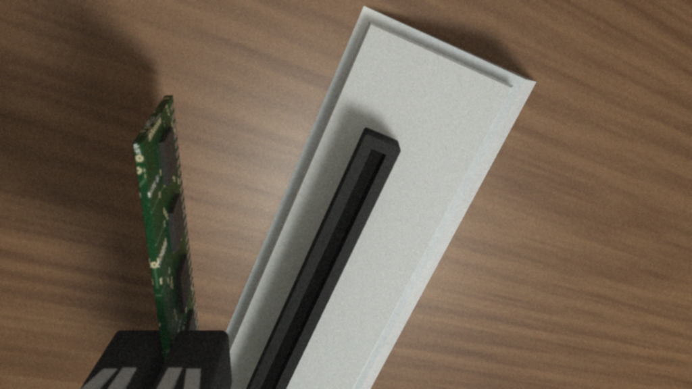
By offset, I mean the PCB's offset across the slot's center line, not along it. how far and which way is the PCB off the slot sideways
28 mm left
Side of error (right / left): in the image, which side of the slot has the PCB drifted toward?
Left
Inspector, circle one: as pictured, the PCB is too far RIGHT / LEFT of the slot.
Left
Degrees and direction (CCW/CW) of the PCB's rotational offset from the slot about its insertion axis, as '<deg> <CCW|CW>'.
23 CCW
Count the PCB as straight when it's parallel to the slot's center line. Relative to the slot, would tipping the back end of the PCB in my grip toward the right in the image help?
No
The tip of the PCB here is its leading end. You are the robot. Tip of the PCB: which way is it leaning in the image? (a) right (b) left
b
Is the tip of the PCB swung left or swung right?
It's swung left.
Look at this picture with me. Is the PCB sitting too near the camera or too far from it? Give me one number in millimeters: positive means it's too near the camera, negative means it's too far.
+4 mm
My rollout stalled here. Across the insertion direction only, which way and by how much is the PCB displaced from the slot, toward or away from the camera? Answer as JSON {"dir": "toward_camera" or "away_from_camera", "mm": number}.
{"dir": "toward_camera", "mm": 4}
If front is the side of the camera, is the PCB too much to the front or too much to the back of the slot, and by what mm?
Too much to the front, 4 mm.
